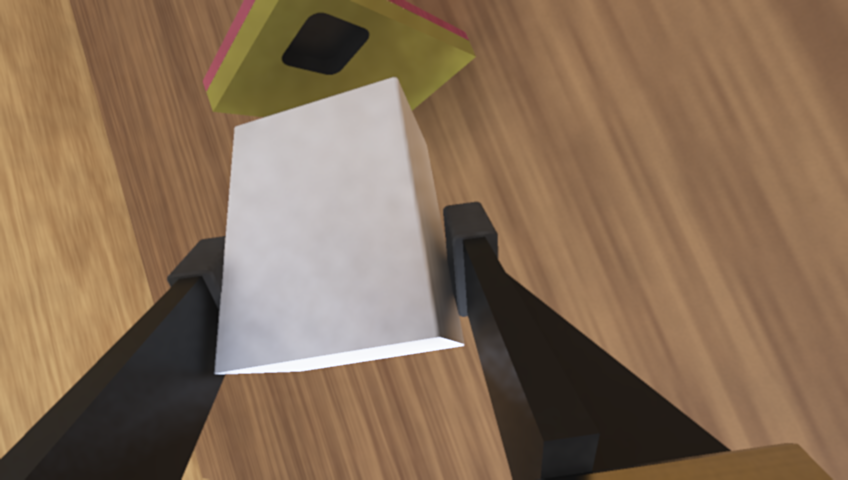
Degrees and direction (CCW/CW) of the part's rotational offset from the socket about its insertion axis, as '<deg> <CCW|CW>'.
31 CW

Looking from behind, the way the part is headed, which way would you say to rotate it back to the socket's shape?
Counterclockwise.

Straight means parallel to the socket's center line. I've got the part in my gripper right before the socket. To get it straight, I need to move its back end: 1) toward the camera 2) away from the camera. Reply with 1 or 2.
2

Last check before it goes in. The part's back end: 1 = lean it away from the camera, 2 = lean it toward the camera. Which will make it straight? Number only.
1

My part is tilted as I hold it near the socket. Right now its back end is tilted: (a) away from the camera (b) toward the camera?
b

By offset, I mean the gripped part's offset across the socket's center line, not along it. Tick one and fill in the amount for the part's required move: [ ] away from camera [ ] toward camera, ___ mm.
Toward camera, 4.6 mm

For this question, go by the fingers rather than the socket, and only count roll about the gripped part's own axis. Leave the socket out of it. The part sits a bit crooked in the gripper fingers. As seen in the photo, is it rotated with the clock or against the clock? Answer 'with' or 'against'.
against

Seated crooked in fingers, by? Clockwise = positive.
-13°

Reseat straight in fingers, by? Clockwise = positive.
+13°

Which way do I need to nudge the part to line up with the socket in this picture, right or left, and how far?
Right, 4.7 mm

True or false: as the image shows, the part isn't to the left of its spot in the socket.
False

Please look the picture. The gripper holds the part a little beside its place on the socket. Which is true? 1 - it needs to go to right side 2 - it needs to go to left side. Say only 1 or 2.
1

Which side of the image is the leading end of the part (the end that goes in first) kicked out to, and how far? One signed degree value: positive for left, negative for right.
-13°

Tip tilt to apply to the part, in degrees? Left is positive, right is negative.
+13°

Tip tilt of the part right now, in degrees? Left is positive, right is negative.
-13°
